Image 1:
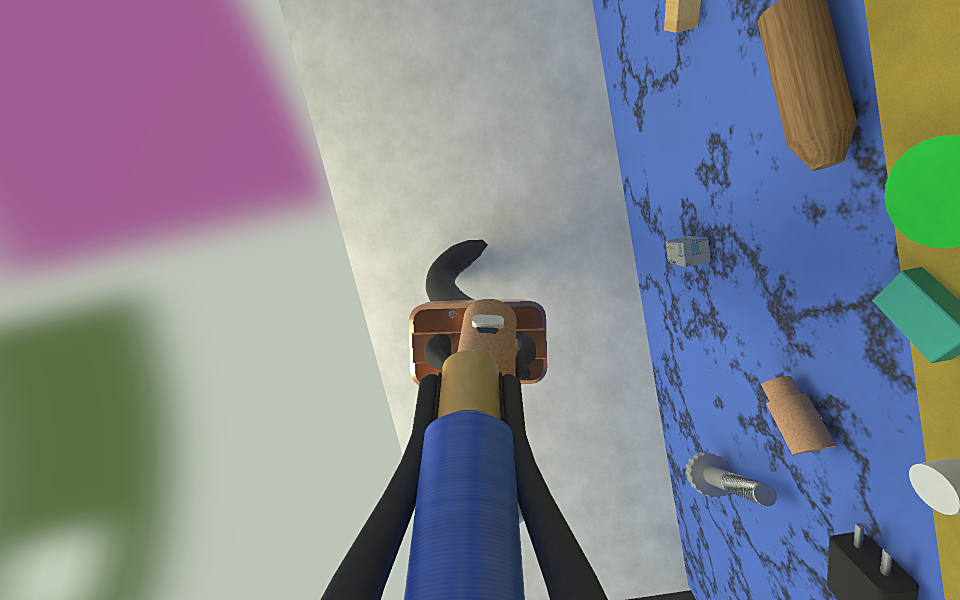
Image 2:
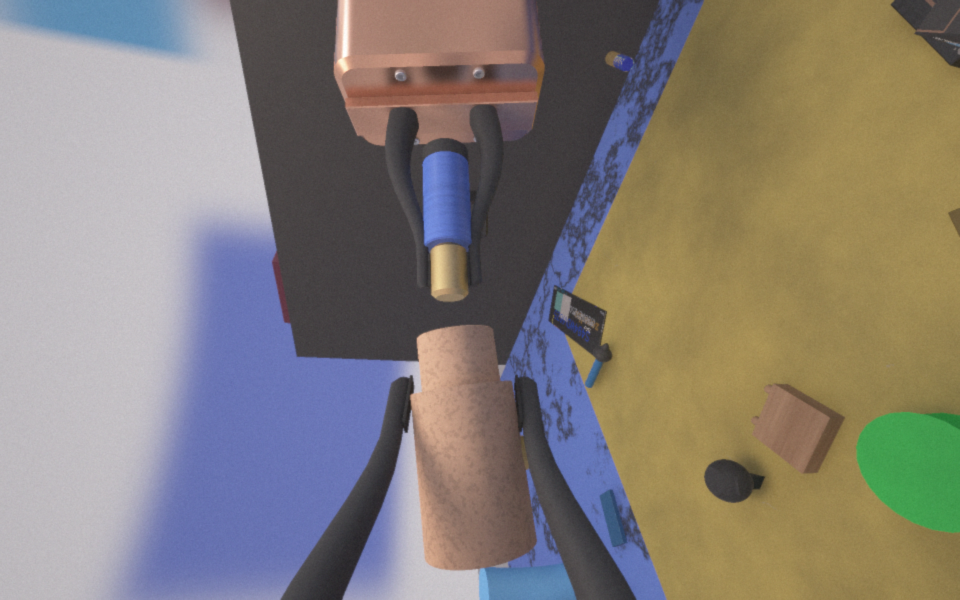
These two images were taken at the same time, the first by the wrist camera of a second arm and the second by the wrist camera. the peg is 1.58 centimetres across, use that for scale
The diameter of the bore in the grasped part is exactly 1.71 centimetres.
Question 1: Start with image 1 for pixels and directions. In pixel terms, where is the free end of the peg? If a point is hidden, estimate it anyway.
[470, 364]
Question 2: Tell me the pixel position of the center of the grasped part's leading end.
[481, 402]
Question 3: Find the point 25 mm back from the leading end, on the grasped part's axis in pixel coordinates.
[486, 359]
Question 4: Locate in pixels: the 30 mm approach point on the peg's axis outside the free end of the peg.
[472, 299]
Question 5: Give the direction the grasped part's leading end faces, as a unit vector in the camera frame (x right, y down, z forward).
[-0.08, 0.62, -0.78]
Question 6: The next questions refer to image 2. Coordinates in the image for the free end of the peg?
[450, 297]
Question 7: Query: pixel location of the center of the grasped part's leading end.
[455, 334]
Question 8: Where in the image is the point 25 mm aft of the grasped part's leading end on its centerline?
[466, 426]
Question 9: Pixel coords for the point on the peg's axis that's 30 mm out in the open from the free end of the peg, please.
[452, 368]
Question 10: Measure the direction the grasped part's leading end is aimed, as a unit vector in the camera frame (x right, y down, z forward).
[-0.14, -0.95, 0.27]
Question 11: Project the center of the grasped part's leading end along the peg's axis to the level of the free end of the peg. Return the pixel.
[451, 250]
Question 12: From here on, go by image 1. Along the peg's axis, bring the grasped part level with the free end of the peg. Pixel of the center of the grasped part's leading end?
[482, 459]
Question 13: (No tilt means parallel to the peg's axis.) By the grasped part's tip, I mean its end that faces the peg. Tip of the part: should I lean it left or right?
Right.
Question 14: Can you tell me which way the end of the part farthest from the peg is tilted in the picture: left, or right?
Right
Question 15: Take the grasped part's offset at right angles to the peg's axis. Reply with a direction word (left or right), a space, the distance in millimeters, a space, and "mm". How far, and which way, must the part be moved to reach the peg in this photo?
left 4.0 mm
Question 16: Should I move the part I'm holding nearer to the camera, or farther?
I should move it nearer.
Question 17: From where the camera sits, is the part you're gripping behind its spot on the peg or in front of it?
Behind
